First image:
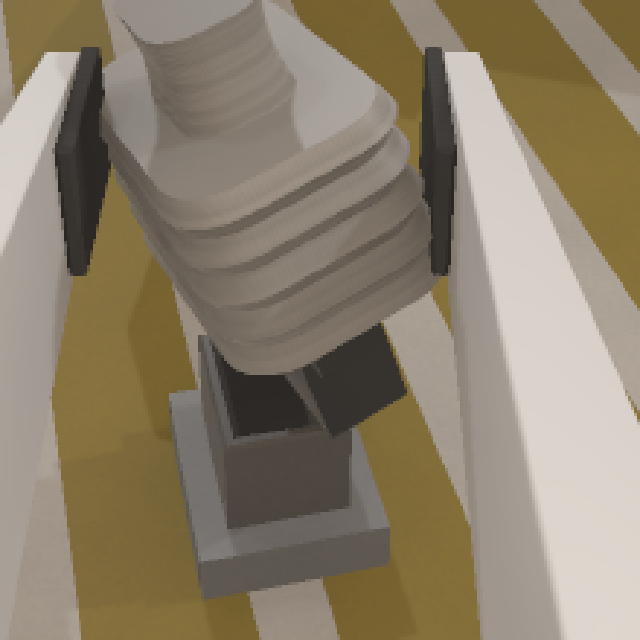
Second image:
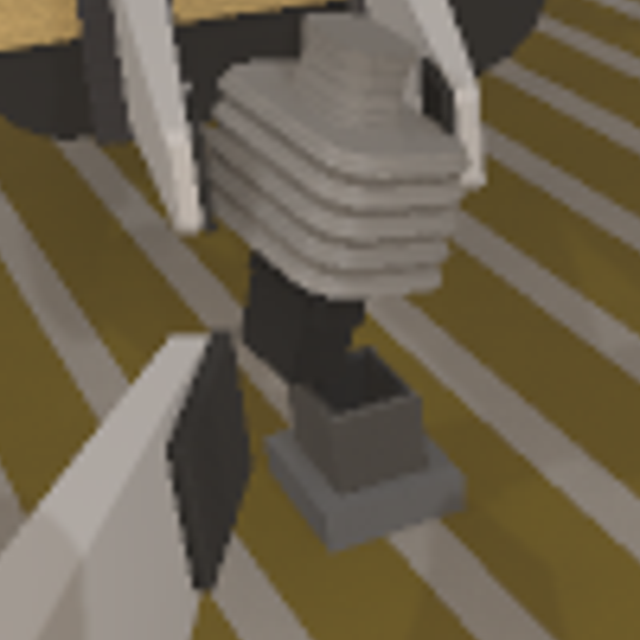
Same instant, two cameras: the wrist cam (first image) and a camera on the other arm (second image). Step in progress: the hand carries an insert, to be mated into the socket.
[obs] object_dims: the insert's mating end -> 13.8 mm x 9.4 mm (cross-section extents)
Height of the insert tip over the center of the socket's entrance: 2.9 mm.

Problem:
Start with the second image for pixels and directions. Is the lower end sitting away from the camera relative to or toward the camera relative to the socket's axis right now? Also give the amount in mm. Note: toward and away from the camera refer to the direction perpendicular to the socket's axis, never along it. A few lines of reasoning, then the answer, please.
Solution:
The second image: lower end at [290, 360], socket at [350, 380]
The first image: lower end at [343, 384], socket at [271, 378]
Let g be the gap along the axis, d the offset away from the second image's camera, and s the offset to the right in the second image
s ≈ -8.2 mm
In the second image it looks 4.0 mm out along the axis: 0.88 g + 0.47 d + 0.01 s = 4.0
In the first image it looks -0.8 mm out along the axis: 0.72 g - 0.69 d + 0.08 s = -0.8
Solving: g = 2.9 mm, d = 3.2 mm
Final answer: 3.2 mm away
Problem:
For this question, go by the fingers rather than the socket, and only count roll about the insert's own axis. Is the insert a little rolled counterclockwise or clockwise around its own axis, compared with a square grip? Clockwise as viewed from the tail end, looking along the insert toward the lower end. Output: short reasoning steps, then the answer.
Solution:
Across its lower end, its midline runs from [264, 363] to [315, 356]
Square in the fingers, that would run from [260, 356] to [320, 363]
So it's rolled about 25° counterclockwise
Final answer: Counterclockwise
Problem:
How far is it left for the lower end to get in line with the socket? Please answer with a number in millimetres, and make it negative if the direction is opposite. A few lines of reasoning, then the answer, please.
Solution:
Lower end at [290, 360], socket at [350, 380]
Gap along the axis ≈ 2.9 mm
Pushed straight in, it lands at [292, 377]
Its miss has a component of 57.0 px left
Scale that way ≈ 6.94 px/mm
Offset = 57.0 / 6.94 = 8.2 mm
Final answer: -8.2
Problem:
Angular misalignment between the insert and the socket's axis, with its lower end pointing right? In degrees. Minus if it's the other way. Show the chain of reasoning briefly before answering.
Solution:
Lower end at [290, 360]
30 mm back along its center line: [331, 167]
If it were straight, that would be at [263, 165]
The difference has a component of 67.2 px right
At about 7.31 px/mm, that's 67.2 / 7.31 = 9.2 mm
Its tail end leans asin(9.2 / 30) = 18° that way, so its lower end points left
Final answer: -18
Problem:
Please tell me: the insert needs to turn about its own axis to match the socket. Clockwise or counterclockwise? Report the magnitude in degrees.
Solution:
13° clockwise
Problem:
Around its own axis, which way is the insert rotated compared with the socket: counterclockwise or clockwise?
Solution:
Counterclockwise
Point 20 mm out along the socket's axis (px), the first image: [268, 236]
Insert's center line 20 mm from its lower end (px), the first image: [285, 241]
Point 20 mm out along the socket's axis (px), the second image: [334, 253]
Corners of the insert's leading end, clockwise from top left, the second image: [240, 341], [291, 335], [340, 378], [288, 386]
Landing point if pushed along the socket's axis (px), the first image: [343, 403]
